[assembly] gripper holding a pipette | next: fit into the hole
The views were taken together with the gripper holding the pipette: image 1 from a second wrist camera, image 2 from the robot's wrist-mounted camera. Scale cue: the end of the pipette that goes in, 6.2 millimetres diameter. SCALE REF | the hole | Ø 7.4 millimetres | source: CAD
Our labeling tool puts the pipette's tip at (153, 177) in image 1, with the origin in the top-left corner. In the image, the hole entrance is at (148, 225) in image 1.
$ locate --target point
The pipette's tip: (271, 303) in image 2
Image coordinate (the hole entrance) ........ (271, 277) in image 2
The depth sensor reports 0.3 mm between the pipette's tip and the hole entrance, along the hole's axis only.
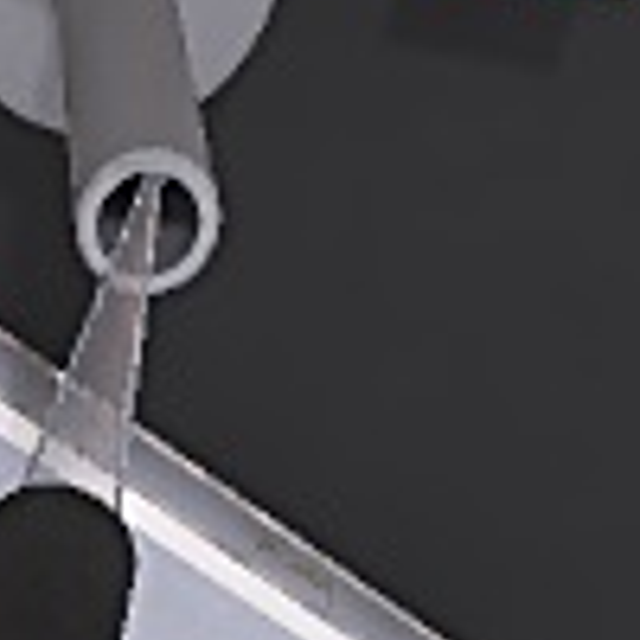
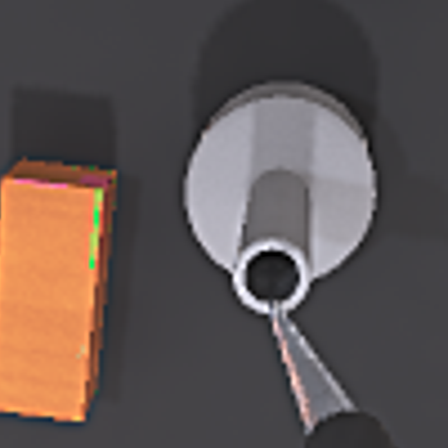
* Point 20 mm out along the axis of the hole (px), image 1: (167, 358)
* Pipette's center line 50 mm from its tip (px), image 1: (60, 535)
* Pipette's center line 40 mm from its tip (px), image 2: (324, 407)
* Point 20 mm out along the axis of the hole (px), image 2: (267, 318)
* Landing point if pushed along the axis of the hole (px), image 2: (271, 302)
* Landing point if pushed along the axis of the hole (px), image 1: (153, 175)
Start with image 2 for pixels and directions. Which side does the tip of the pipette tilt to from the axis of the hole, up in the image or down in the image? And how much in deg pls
Up, 1°
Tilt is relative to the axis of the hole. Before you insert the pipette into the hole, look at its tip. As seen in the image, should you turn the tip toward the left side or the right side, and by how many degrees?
The right side, 10 degrees
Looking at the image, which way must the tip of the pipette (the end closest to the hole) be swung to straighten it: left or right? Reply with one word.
right
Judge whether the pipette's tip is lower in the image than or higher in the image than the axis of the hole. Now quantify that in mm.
Lower, 3.4 mm
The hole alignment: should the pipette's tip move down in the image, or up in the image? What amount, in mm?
Up, 3.4 mm
